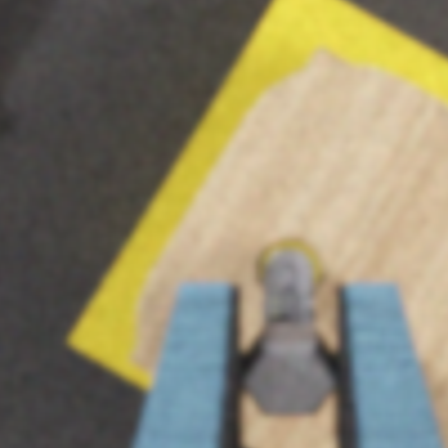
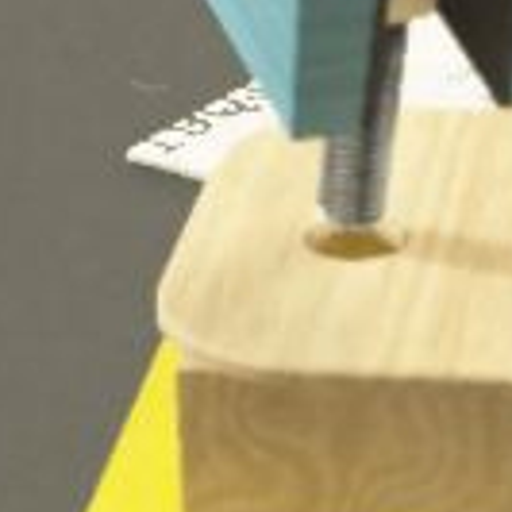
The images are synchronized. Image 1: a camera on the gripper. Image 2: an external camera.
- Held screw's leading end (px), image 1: (288, 268)
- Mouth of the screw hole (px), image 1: (290, 270)
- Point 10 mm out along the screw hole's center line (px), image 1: (288, 287)
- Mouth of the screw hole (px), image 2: (356, 238)
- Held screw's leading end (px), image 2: (350, 209)
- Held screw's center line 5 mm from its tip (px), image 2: (356, 160)
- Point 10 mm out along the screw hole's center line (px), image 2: (353, 125)
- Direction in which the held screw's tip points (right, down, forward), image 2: [-0.09, 0.78, 0.62]
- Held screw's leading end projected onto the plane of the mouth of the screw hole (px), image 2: (351, 234)
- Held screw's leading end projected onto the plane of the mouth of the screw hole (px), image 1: (289, 264)
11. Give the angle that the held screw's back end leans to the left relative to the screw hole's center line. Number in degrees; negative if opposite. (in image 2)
-6.8
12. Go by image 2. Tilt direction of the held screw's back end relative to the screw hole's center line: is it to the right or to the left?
Right
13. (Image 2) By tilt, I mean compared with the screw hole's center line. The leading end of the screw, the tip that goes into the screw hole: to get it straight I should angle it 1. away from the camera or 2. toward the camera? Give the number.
2
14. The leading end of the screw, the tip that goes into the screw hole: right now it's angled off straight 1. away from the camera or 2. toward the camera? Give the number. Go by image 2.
1
